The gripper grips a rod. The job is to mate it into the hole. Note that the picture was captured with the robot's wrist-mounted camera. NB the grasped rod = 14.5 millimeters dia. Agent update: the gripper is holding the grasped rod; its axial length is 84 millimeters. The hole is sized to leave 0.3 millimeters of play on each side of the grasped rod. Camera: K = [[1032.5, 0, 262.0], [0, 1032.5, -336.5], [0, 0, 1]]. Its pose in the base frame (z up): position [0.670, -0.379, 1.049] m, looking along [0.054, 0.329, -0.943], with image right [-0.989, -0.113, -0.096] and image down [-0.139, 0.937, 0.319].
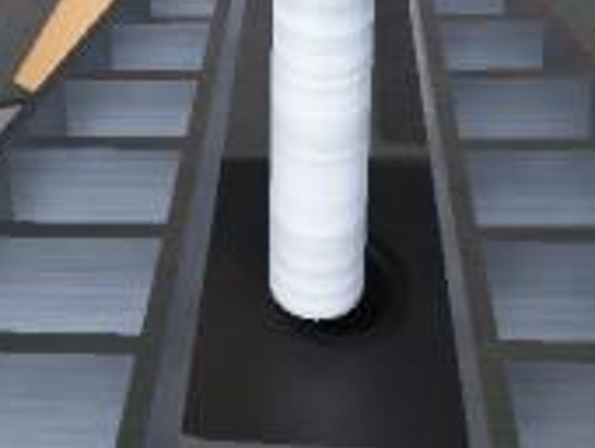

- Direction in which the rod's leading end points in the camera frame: [-0.01, 0.97, 0.23]
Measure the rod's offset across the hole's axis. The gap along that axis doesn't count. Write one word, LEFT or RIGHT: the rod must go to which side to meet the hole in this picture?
RIGHT
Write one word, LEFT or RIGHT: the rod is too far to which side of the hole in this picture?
LEFT
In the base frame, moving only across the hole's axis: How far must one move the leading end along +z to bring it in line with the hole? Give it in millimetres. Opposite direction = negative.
-3.1
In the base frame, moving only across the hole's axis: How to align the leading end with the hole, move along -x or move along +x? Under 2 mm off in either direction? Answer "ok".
-x
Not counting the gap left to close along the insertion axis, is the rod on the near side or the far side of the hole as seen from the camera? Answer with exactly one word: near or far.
near
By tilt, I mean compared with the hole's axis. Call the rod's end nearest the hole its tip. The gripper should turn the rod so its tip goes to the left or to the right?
So the tip goes to the right.
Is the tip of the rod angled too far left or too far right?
Too far left
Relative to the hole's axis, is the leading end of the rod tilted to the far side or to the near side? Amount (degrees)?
5° to the near side
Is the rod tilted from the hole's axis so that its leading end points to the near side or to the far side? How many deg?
5° to the near side
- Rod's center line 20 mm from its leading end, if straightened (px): x=310, y=183
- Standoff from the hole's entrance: 3.2 mm
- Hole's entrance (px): x=340, y=284
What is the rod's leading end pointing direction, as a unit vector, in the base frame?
[-0.11, 0.99, 0.09]
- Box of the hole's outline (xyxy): [293, 244, 388, 328]
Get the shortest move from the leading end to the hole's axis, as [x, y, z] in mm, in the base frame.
[-3.6, -0.6, -3.1]
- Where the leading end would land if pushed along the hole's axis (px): x=316, y=301
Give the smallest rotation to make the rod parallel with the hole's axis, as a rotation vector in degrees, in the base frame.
[-5, -1, 3]
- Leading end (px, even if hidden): x=315, y=285
